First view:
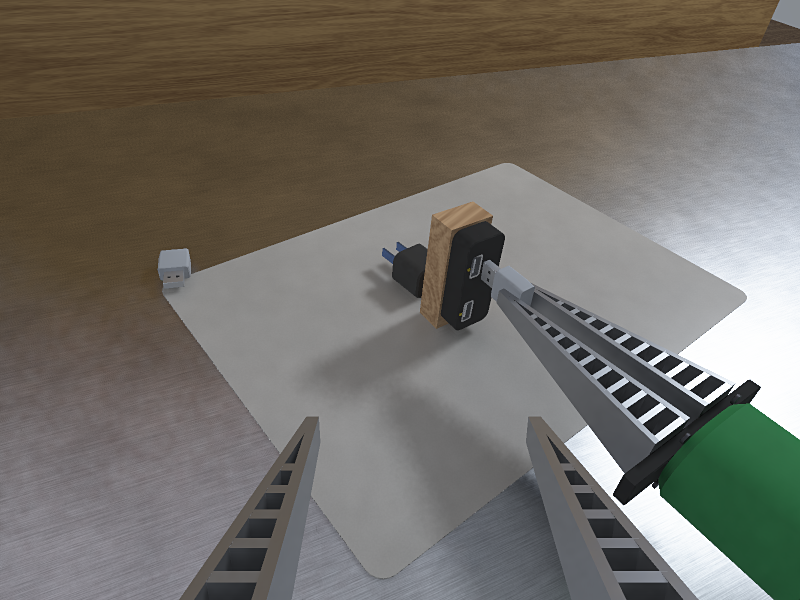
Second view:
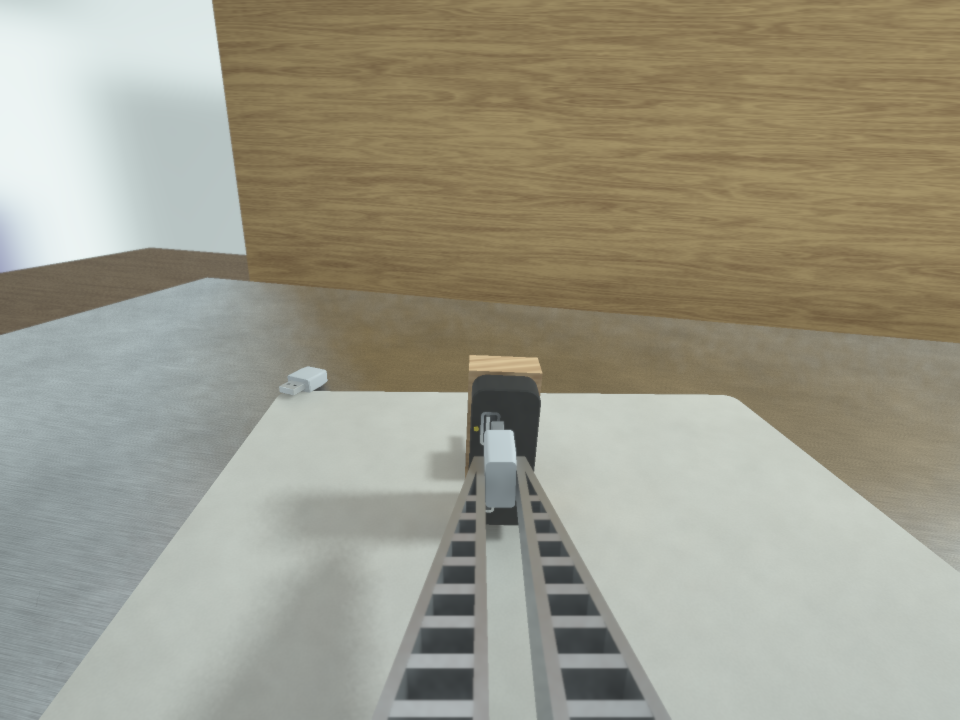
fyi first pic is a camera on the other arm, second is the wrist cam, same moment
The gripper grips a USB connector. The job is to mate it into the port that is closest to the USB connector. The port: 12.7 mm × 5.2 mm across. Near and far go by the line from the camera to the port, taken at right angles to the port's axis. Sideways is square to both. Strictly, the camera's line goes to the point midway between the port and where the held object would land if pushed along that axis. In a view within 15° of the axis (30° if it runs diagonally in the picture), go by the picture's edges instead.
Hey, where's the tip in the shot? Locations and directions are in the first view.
[484, 269]
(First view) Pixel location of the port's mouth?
[476, 266]
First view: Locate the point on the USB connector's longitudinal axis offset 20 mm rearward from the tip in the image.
[509, 289]
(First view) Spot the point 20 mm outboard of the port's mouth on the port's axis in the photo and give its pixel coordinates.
[500, 286]
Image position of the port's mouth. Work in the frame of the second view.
[490, 429]
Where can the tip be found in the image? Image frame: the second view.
[497, 434]
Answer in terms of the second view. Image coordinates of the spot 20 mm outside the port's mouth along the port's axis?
[491, 457]
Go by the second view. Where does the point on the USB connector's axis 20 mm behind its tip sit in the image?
[499, 464]
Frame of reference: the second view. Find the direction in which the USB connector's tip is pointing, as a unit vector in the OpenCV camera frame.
[0.00, -0.37, 0.93]
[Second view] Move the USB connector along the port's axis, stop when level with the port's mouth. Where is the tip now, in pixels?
[497, 429]
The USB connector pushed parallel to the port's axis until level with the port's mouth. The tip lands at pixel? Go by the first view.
[479, 265]
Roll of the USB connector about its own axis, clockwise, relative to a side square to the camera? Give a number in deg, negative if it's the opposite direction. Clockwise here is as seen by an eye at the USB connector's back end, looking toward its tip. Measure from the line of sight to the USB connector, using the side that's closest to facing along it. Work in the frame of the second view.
4.1
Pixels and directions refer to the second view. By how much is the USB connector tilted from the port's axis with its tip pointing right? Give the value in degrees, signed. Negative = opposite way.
0.0
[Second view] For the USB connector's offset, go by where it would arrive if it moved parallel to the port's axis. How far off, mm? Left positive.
-2.7 mm
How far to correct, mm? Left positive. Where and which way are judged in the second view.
2.7 mm
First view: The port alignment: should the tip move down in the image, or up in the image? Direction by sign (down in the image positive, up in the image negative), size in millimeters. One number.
1.9
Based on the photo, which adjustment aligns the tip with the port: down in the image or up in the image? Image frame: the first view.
down
